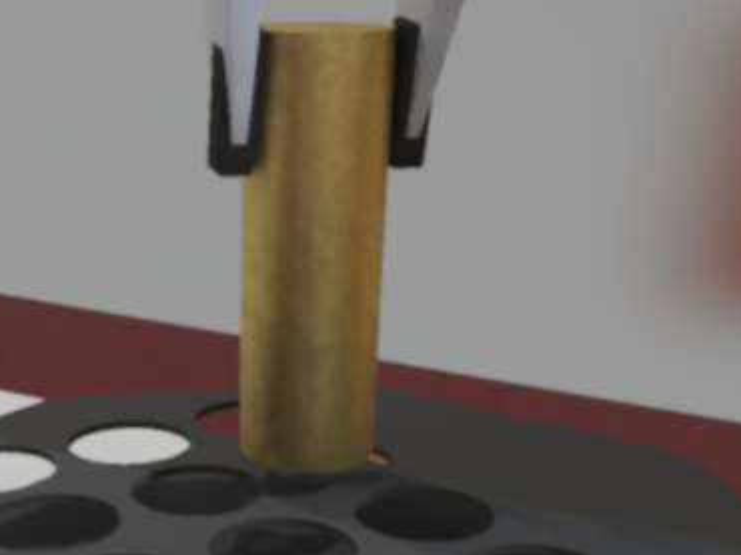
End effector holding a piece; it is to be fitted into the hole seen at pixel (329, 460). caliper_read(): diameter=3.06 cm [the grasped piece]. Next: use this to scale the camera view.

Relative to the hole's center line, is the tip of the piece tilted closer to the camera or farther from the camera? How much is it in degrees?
2.2° farther
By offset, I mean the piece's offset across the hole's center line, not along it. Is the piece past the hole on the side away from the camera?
No
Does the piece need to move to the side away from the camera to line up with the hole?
Yes
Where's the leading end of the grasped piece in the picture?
x=306, y=446
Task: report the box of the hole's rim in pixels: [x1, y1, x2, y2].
[266, 438, 393, 484]
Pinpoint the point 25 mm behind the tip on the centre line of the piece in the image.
x=309, y=342
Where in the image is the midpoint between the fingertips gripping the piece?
x=316, y=167
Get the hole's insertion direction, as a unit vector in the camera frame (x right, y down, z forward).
[0.00, 0.92, 0.39]
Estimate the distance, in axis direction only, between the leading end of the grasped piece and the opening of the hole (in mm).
8.0
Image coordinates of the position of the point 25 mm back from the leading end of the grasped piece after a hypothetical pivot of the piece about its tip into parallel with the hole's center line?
x=308, y=341
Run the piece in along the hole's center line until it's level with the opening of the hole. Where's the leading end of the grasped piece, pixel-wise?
x=305, y=477
